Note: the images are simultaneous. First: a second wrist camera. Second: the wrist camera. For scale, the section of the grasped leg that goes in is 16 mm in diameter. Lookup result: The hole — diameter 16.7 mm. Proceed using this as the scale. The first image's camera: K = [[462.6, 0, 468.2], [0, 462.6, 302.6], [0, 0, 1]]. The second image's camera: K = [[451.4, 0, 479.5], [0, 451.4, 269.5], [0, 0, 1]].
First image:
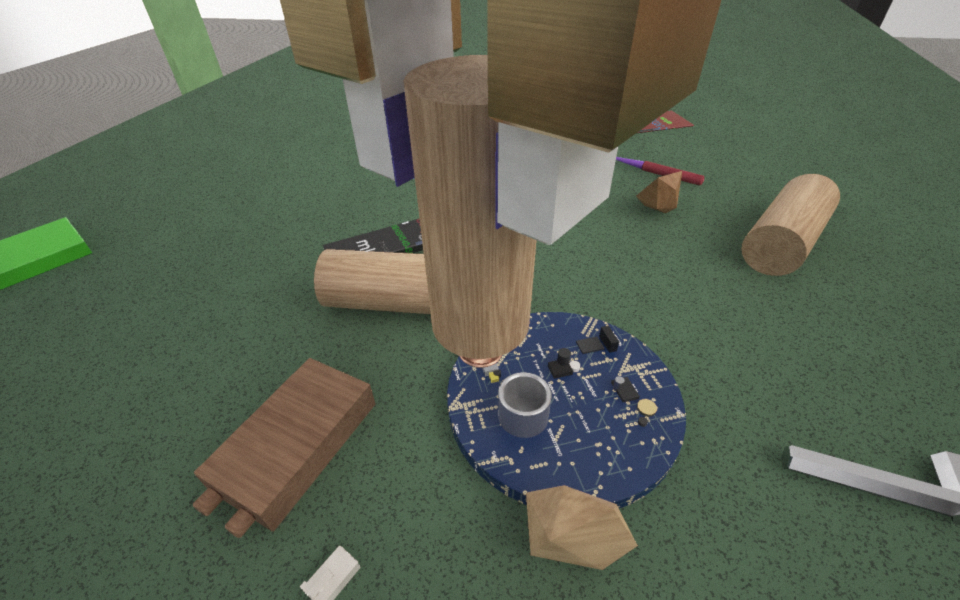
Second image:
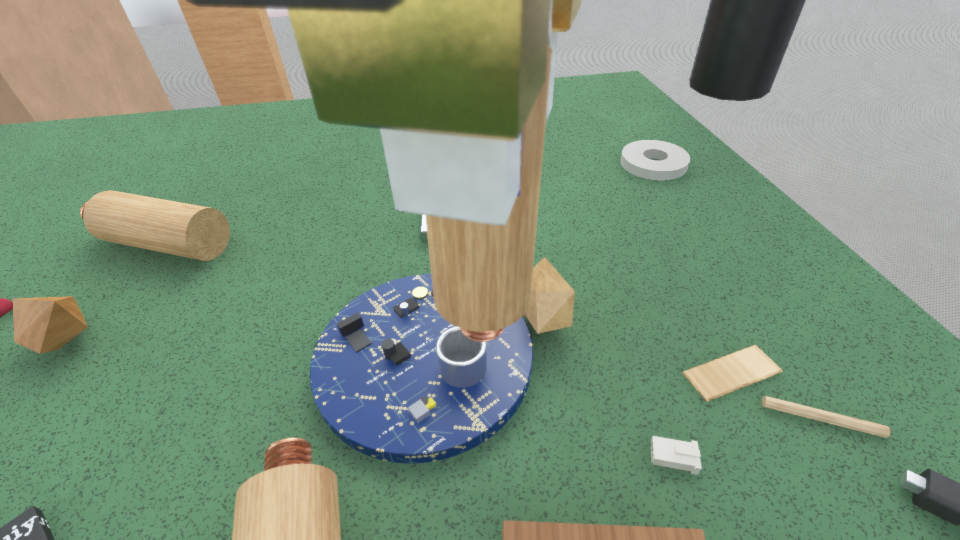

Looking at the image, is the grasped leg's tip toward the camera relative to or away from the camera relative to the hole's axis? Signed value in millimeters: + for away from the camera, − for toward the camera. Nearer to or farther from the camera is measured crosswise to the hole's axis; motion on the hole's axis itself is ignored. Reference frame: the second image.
-15
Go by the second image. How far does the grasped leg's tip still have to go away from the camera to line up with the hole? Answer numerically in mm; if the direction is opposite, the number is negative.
15
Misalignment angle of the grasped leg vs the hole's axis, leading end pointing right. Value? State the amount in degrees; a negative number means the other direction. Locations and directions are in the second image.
-2
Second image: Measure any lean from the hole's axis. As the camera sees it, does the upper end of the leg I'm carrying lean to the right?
Yes
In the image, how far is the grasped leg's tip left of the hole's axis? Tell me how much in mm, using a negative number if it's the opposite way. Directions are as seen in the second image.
-8
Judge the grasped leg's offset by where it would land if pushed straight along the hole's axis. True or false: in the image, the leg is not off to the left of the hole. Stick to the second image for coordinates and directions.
True
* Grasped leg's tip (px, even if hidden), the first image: (480, 350)
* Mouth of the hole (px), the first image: (524, 392)
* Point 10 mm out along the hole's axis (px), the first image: (526, 375)
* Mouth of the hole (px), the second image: (461, 344)
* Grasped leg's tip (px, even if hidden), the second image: (482, 325)
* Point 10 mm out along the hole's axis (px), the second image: (459, 328)
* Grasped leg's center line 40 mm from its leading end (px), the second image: (481, 231)
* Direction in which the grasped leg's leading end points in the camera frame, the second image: [0.01, 0.75, 0.66]
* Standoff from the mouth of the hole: 27 mm
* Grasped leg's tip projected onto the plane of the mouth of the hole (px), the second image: (484, 372)
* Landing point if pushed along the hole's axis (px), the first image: (482, 399)
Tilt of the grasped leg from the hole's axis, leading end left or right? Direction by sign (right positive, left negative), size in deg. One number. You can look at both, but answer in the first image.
0
